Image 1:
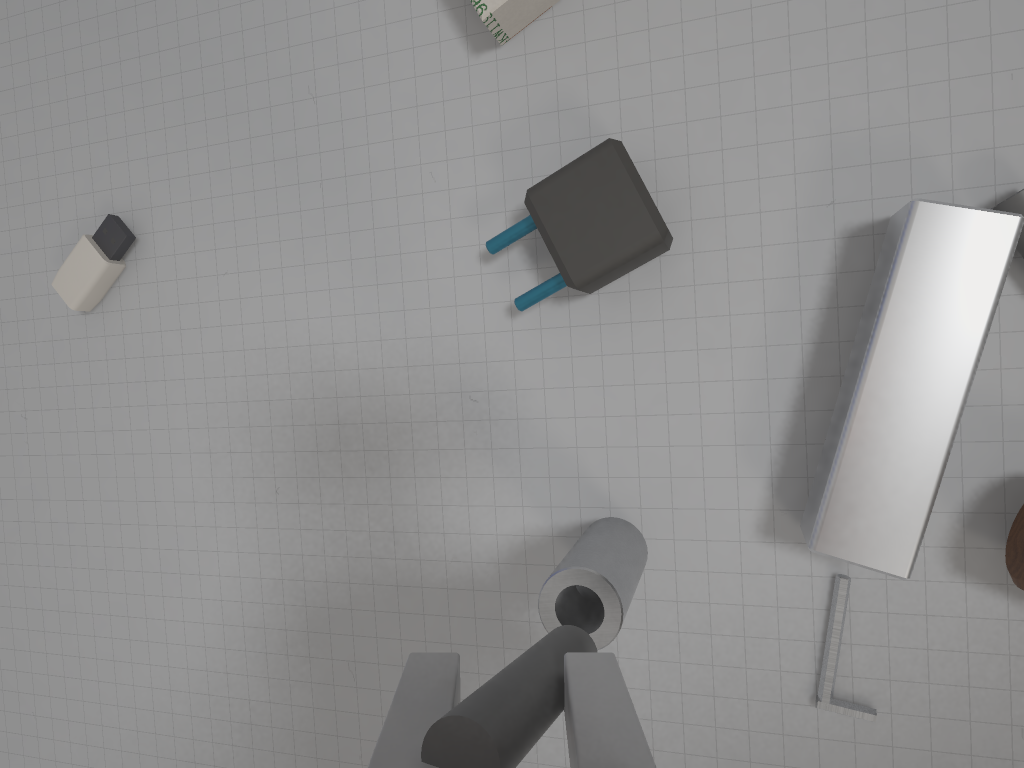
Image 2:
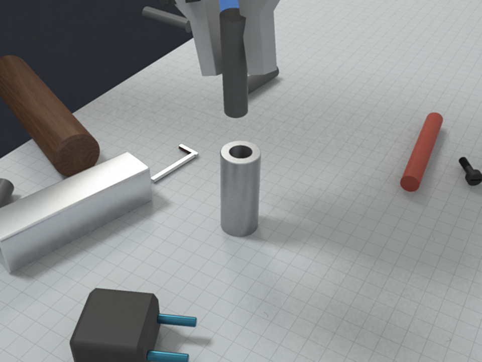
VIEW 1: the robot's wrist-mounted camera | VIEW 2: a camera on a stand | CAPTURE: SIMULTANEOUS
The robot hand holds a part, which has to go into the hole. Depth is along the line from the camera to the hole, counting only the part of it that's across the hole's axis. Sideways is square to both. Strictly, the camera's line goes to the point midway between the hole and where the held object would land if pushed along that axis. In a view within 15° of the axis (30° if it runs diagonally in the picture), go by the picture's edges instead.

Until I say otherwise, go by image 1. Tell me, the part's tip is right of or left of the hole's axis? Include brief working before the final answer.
Leading end at (570, 654), hole at (579, 610)
Gap along the axis ≈ 22.7 mm
Pushed straight in, it lands at (592, 611)
Its miss has a component of 12.4 px right
Scale that way ≈ 4.44 px/mm
Offset = 12.4 / 4.44 = 2.8 mm
Answer: right

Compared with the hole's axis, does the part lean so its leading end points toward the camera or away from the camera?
away

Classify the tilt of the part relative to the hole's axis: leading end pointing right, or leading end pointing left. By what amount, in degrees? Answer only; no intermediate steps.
right, 7°
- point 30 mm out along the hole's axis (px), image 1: (545, 668)
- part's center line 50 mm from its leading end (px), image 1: (462, 759)
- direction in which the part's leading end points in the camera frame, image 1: [0.36, 0.10, 0.93]
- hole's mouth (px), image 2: (240, 151)
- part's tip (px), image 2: (236, 110)
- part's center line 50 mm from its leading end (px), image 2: (233, 16)
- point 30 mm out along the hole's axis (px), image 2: (241, 98)
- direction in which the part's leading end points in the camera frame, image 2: [0.02, 0.69, 0.73]
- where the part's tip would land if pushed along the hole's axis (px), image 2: (235, 149)

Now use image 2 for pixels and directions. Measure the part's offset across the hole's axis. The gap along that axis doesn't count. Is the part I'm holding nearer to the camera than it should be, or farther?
It's farther than it should be.

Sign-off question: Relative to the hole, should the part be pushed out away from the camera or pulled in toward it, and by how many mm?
In toward the camera, 1.8 mm
